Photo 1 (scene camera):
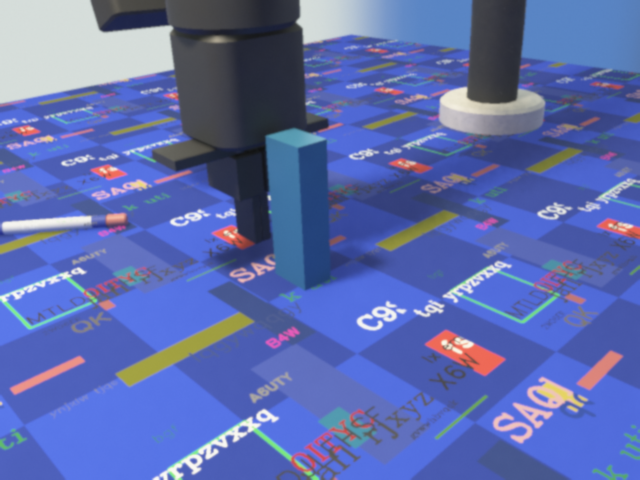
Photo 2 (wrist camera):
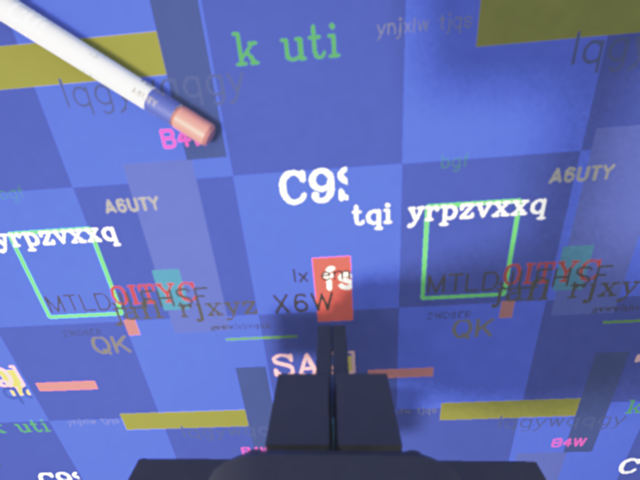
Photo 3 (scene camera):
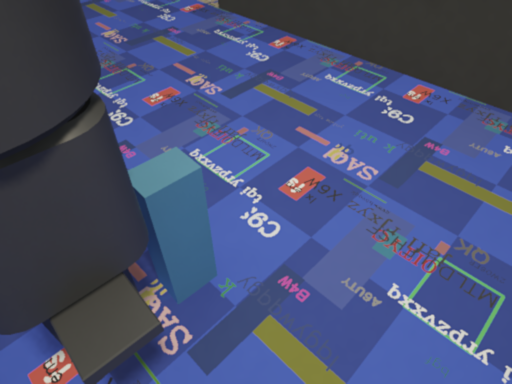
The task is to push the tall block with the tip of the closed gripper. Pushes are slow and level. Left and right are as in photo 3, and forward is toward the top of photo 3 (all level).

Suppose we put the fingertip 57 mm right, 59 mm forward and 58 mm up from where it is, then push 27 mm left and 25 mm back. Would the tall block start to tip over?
Yes.
